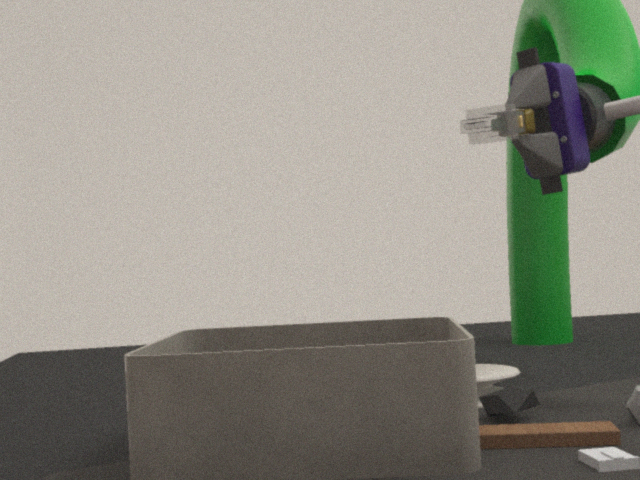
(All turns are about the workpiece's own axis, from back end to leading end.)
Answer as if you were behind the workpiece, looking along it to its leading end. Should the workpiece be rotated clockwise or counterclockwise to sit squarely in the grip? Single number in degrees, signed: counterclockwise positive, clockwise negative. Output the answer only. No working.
-5
